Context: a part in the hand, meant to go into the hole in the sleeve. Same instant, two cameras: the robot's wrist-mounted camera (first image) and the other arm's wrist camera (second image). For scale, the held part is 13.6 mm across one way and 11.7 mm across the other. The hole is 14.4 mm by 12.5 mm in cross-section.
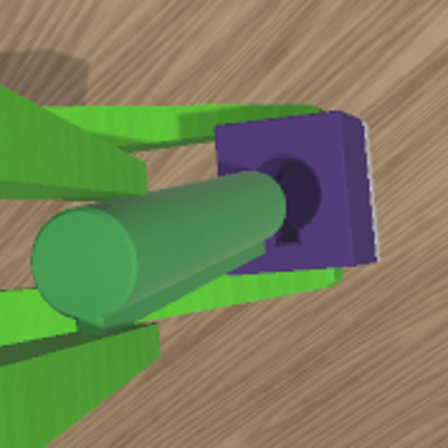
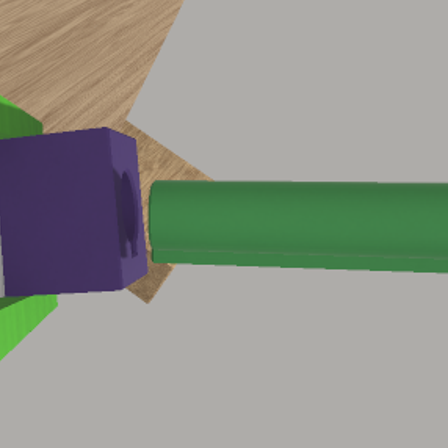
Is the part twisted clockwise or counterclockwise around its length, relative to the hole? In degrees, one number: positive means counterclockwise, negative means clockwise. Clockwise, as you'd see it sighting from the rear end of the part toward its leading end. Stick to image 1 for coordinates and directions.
0
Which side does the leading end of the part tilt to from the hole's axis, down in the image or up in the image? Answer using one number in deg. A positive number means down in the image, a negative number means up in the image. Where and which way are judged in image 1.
-6
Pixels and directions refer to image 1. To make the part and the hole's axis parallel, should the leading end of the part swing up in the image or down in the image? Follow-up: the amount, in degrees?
Down, 6°
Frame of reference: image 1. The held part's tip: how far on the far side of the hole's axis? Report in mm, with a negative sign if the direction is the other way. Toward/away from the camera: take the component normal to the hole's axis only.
3.7
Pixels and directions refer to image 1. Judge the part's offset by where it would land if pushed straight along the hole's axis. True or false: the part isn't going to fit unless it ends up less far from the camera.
True
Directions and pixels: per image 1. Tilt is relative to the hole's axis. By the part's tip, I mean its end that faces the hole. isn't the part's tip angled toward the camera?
no
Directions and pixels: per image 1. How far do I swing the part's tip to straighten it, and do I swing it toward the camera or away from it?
3°, toward the camera
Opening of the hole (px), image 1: (281, 194)
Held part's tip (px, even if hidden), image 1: (251, 206)
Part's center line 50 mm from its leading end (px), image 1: (147, 242)
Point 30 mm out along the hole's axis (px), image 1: (223, 188)
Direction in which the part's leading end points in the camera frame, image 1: [0.26, -0.03, 0.96]
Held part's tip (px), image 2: (152, 215)
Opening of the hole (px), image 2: (130, 206)
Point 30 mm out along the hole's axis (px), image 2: (310, 190)
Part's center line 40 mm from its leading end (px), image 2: (411, 220)
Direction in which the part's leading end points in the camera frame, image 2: [-0.98, -0.01, 0.21]
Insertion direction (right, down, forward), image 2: [-0.97, 0.10, 0.24]
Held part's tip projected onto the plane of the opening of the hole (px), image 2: (126, 217)
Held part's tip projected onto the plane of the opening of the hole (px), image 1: (259, 206)
